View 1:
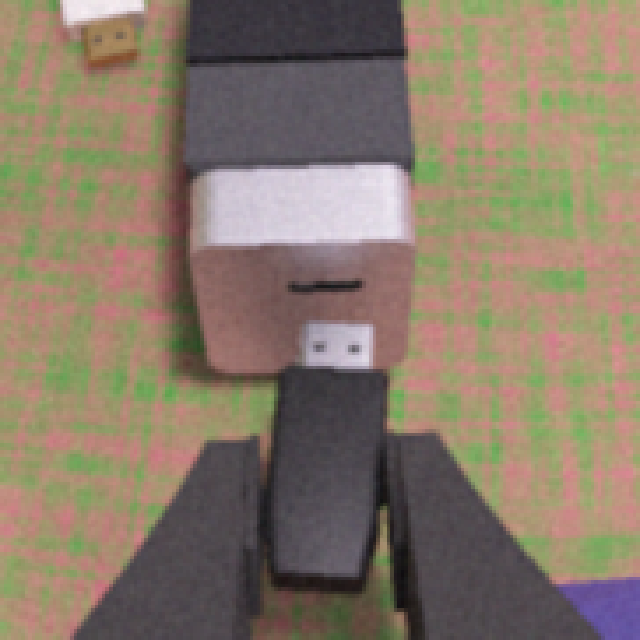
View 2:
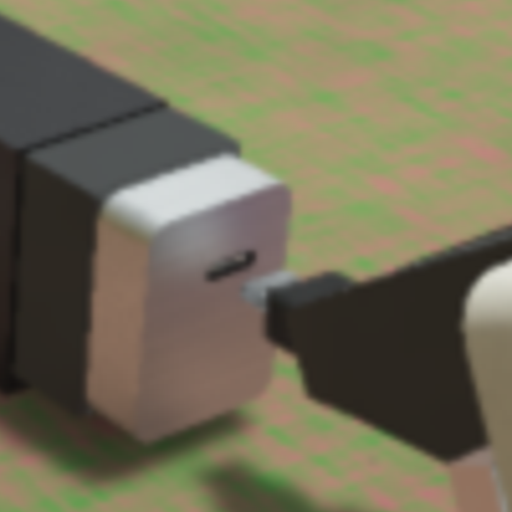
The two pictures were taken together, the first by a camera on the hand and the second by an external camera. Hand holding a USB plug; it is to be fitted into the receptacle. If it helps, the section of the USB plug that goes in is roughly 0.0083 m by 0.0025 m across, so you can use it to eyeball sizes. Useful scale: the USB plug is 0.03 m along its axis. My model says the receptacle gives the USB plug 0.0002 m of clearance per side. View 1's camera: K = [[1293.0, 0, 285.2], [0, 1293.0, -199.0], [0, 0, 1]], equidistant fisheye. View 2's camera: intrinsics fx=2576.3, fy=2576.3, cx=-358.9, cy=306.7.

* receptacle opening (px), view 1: x=325, y=286
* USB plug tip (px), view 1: x=338, y=327
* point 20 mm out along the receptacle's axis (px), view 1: x=332, y=450
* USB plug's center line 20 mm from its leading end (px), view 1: x=325, y=490
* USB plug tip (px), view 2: x=264, y=284
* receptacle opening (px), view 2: x=231, y=265
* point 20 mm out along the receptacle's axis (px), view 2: x=344, y=331
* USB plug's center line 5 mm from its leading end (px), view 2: x=289, y=298
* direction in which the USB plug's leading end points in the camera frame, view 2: [-0.43, -0.37, 0.82]
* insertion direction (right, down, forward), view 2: [-0.52, -0.41, 0.75]
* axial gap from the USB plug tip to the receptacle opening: 4.9 mm
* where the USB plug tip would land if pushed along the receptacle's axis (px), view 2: x=237, y=268
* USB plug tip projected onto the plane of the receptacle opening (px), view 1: x=337, y=289

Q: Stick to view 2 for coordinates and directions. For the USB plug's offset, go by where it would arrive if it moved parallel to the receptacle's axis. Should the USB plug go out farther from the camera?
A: No

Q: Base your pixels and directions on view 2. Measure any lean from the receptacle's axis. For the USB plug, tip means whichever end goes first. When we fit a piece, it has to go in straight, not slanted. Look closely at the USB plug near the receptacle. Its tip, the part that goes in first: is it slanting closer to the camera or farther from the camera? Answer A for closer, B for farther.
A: B

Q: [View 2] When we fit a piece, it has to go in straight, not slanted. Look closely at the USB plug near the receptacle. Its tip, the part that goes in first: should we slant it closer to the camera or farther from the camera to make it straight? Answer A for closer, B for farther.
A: A
